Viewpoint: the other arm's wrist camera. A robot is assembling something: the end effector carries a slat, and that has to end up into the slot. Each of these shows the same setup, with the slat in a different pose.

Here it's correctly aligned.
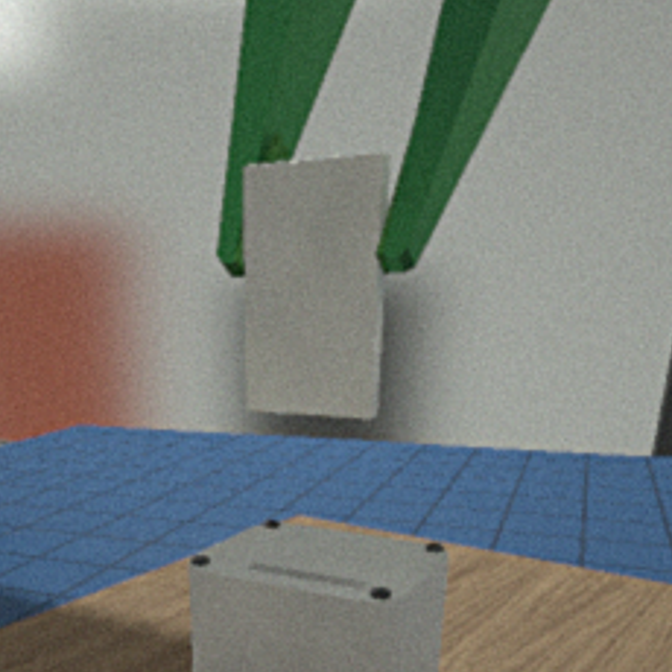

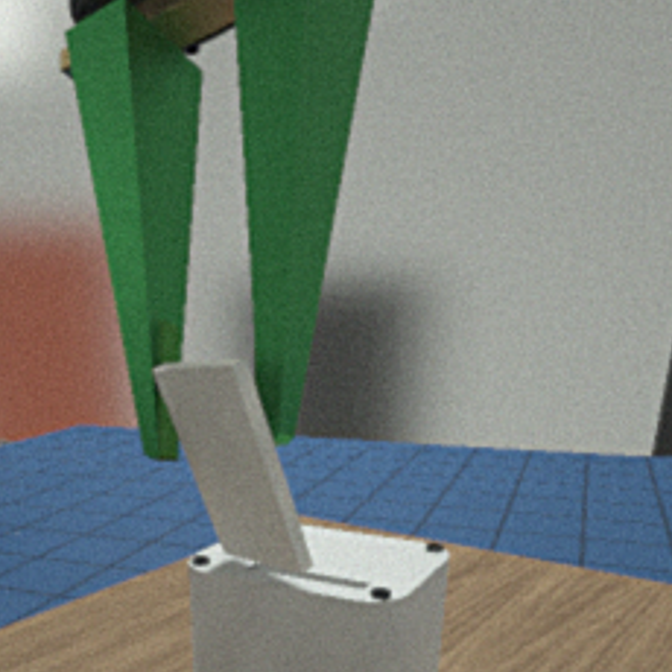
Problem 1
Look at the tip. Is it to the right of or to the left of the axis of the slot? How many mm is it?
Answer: Left, 10 mm

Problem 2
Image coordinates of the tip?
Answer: (266, 560)

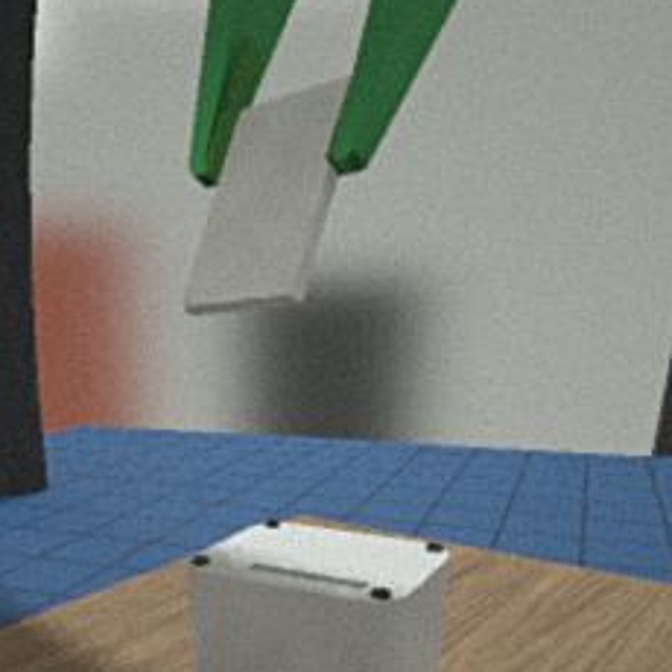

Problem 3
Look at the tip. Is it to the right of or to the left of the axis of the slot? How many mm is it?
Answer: Left, 17 mm

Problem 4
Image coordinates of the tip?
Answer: (237, 306)
